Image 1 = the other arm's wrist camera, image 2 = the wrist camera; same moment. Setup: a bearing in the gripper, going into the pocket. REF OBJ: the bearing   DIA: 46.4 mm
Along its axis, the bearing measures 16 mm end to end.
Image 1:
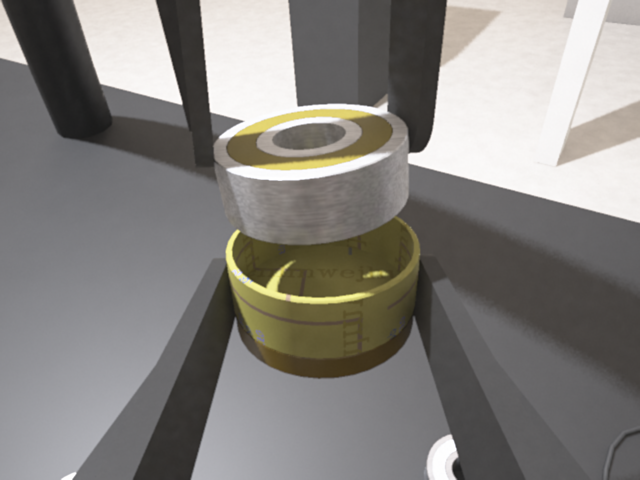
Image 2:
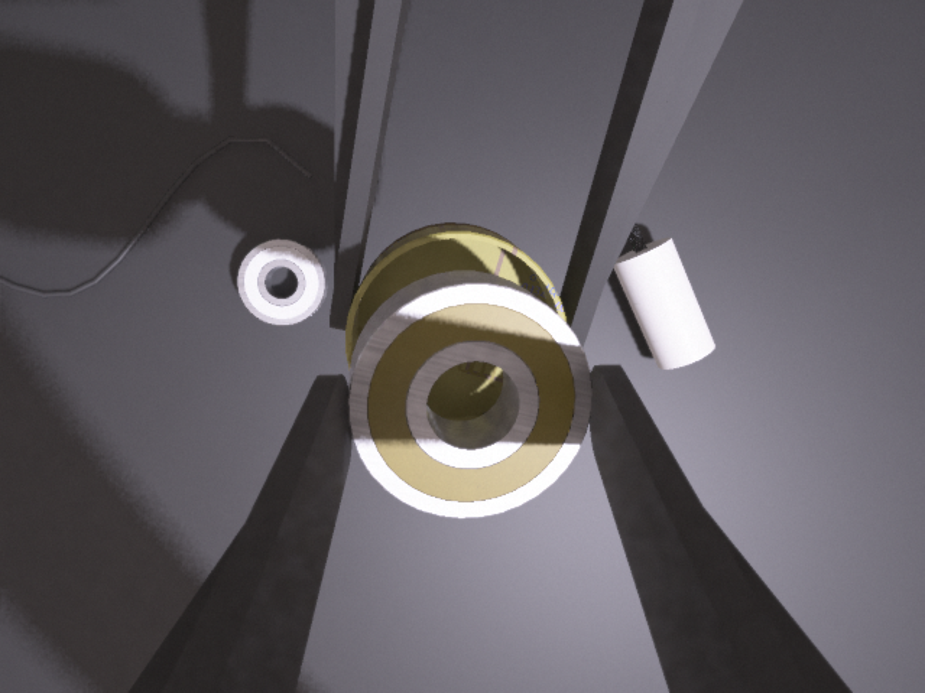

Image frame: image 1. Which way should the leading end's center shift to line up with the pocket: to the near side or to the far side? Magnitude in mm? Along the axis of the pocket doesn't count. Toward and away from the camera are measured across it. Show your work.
Image 1: leading end at (316, 194), pocket at (322, 241)
Image 2: leading end at (461, 381), pocket at (457, 344)
Let g be the gap along the axis, d the offset away from image 1's camera, and s the offset to the right in image 1
s ≈ -1.3 mm
In image 1 it looks 12.1 mm out along the axis: 0.85 g + 0.52 d = 12.1
In image 2 it looks 7.8 mm out along the axis: 0.26 g + 0.89 d - 0.39 s = 7.8
Solving: g = 11.2 mm, d = 4.9 mm
So: near side, 4.9 mm
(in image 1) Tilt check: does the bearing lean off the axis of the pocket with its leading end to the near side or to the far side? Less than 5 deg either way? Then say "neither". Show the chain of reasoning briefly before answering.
If it were straight, the bearing would be seen about 64° from end-on
It's seen about 63° from end-on
Its rear end leans 64 - 63 = 1° to the near side, so its leading end points to the far side
So: neither
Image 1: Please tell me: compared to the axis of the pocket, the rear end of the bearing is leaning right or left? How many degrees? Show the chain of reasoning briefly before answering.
Leading end at (316, 194)
10 mm back along its center line: (311, 157)
If it were straight, that would be at (314, 157)
The difference has a component of 3.0 px left
At about 4.11 px/mm, that's 3.0 / 4.11 = 0.7 mm
Its rear end leans asin(0.7 / 10) = 4° that way, so its leading end points right
So: left, 4 deg
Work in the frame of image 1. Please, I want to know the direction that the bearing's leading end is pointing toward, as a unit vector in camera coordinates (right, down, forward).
[0.10, 0.83, 0.55]
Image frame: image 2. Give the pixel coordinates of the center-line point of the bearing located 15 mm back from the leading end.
(472, 405)
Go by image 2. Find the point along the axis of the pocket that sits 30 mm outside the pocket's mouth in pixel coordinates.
(466, 386)
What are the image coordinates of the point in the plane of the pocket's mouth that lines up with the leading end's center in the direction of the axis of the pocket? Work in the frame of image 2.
(458, 366)
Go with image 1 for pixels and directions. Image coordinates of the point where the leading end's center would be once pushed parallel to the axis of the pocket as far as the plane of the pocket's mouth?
(317, 232)
